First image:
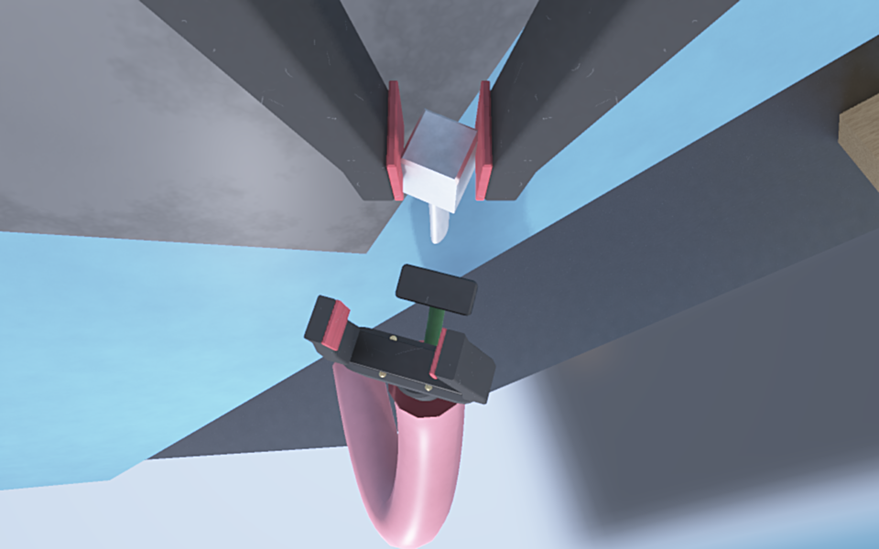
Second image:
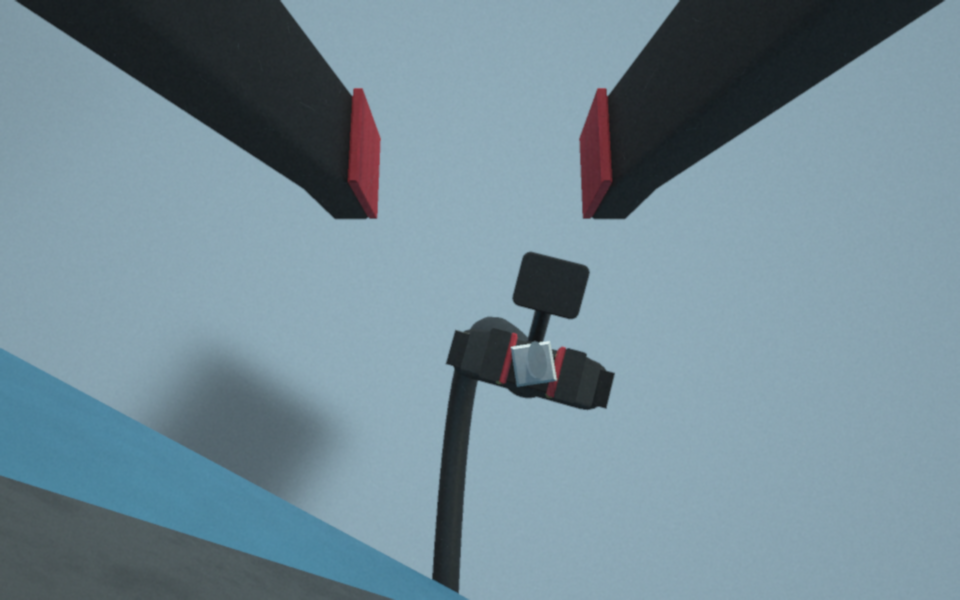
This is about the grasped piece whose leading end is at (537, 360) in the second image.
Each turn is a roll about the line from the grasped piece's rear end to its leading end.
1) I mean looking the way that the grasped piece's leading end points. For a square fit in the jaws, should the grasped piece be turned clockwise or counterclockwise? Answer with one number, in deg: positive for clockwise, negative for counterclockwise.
-24

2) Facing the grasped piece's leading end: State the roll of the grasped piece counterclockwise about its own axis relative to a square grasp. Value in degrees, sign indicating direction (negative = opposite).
24
